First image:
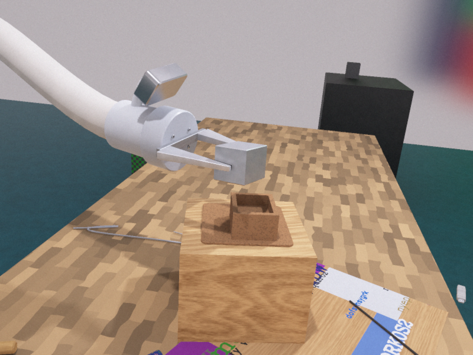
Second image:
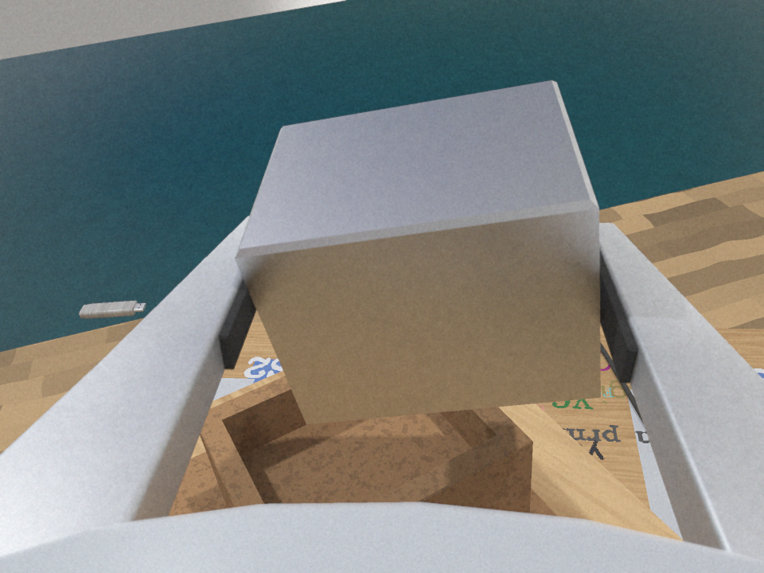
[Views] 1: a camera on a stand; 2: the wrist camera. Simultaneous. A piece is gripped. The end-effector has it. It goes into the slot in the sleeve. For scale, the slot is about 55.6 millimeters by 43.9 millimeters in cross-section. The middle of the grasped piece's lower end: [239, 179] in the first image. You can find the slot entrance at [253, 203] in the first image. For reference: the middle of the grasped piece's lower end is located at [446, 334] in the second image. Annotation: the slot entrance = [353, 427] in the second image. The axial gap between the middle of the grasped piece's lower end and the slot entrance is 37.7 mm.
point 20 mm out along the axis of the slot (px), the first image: [255, 188]
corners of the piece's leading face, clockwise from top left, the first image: [214, 180], [236, 173], [263, 178], [244, 185]
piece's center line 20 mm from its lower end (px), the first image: [240, 162]
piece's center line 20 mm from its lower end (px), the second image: [431, 258]
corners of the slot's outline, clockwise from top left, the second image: [221, 419], [404, 338], [496, 435], [285, 546]
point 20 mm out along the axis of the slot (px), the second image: [343, 368]
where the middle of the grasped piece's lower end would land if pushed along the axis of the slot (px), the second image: [453, 456]
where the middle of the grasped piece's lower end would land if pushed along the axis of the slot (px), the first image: [237, 207]
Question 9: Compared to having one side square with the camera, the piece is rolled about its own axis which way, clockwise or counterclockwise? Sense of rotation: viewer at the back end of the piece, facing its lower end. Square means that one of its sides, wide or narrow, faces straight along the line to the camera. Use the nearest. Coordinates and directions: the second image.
clockwise
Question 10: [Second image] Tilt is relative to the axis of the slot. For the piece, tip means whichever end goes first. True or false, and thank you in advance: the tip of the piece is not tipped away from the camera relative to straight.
False
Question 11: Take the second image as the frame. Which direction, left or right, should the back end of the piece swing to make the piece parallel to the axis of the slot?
right
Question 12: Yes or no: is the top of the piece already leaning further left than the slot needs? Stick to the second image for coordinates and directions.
yes
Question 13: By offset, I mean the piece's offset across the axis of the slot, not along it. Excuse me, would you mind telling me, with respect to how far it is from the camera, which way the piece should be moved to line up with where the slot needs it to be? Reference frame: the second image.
Farther from the camera
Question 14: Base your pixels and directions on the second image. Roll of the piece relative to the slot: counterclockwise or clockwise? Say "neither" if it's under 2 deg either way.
clockwise
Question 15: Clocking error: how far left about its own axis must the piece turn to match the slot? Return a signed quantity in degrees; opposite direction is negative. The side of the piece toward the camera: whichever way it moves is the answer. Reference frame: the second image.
-33
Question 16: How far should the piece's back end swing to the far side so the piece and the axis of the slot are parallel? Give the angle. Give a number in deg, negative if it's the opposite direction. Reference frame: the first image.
-7
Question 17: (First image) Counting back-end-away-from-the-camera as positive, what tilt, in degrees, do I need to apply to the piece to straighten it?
-7 degrees
